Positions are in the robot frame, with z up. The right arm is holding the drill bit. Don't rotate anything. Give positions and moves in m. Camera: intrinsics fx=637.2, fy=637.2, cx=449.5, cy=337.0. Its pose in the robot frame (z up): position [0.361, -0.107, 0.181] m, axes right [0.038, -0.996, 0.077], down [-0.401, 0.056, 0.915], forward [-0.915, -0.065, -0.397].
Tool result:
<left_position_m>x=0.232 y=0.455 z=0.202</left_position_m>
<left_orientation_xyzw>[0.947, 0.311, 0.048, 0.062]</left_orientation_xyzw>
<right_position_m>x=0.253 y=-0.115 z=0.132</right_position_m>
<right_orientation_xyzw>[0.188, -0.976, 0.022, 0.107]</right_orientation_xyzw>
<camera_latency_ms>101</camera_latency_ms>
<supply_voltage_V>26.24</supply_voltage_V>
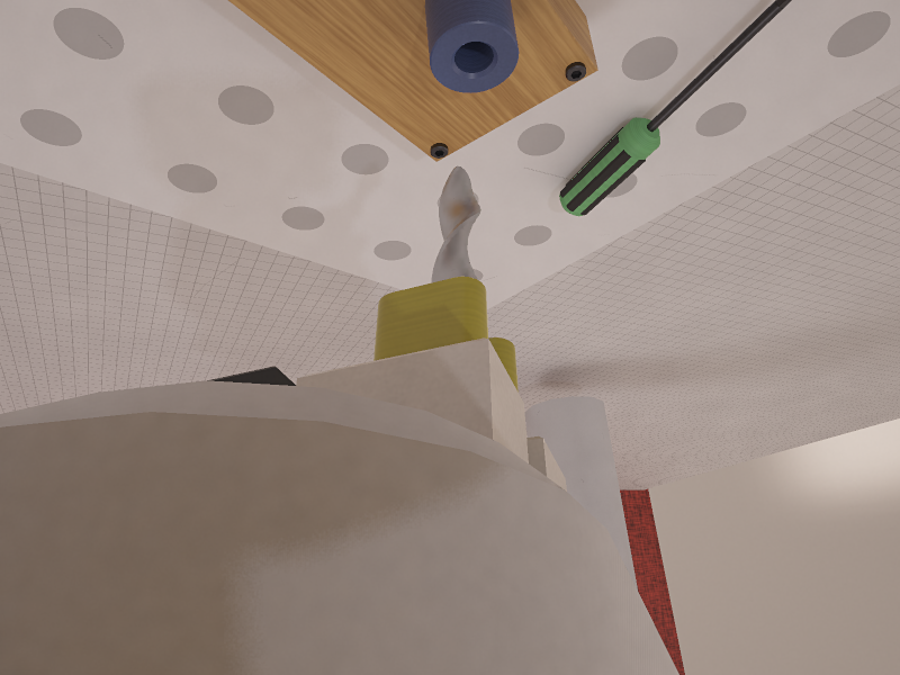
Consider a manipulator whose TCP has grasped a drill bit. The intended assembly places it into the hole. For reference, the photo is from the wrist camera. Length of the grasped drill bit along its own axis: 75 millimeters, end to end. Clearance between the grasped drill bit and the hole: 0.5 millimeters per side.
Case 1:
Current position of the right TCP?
x=0.253 y=-0.115 z=0.132

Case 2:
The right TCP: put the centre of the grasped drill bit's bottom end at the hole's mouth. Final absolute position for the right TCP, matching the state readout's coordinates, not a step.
x=0.250 y=-0.122 z=0.090

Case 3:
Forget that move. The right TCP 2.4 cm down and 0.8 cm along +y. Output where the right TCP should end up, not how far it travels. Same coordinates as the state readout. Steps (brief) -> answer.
Now at x=0.253 y=-0.115 z=0.132
Move by x=0.000 y=0.008 z=-0.024
x: 0.253 + 0.000 = 0.253
y: -0.115 + 0.008 = -0.107
z: 0.132 - 0.024 = 0.108
Answer: x=0.253 y=-0.107 z=0.108
